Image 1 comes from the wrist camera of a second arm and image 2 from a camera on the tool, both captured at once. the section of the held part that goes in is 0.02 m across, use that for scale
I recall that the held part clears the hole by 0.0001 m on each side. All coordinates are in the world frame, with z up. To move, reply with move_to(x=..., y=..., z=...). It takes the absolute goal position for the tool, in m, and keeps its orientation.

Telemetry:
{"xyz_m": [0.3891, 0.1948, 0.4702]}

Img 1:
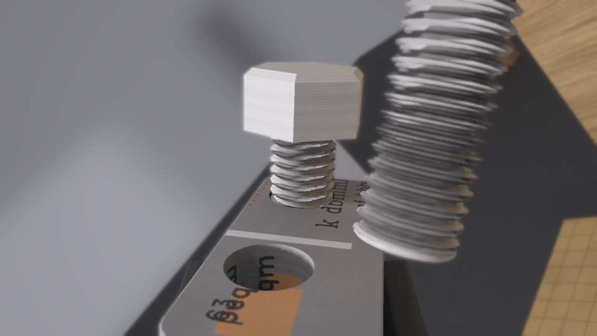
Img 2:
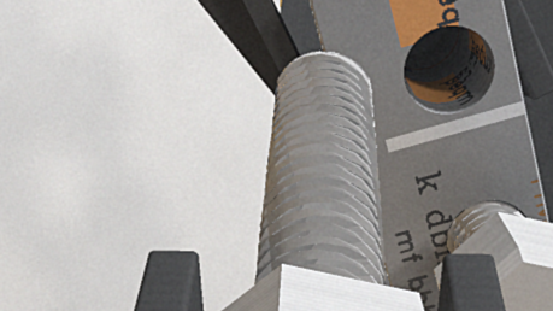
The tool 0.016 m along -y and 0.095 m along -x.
move_to(x=0.2941, y=0.1788, z=0.4702)
